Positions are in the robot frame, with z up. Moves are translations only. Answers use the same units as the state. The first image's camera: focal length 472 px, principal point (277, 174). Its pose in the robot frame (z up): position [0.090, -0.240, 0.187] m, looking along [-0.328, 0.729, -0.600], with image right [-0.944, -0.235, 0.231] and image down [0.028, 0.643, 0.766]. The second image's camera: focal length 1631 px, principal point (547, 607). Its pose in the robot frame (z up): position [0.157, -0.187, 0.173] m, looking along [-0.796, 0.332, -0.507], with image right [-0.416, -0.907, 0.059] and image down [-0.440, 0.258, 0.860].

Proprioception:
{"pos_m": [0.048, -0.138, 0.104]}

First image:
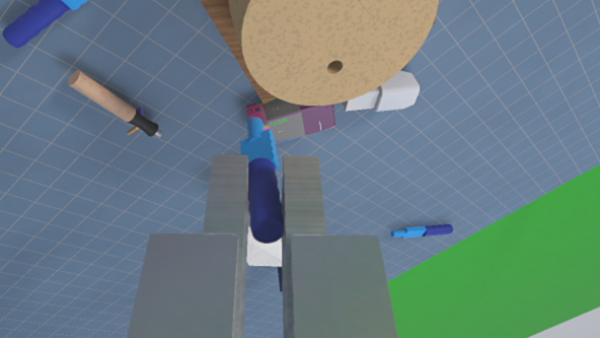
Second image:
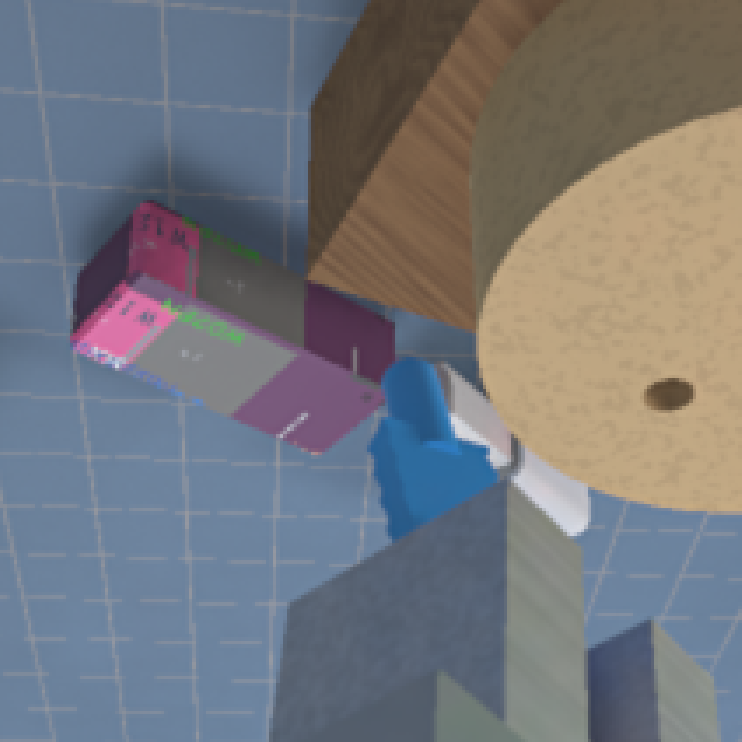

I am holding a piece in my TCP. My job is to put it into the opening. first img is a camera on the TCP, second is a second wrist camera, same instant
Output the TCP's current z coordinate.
0.104
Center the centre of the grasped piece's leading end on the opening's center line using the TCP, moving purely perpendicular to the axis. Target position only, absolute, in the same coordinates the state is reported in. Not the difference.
[0.019, -0.156, 0.104]
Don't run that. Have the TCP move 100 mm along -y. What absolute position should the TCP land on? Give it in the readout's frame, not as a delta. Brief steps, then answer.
Now at [0.048, -0.138, 0.104]
Move by [0.000, -0.100, 0.000]
x: 0.048 + 0.000 = 0.048
y: -0.138 - 0.100 = -0.238
z: 0.104 + 0.000 = 0.104
Answer: [0.048, -0.238, 0.104]
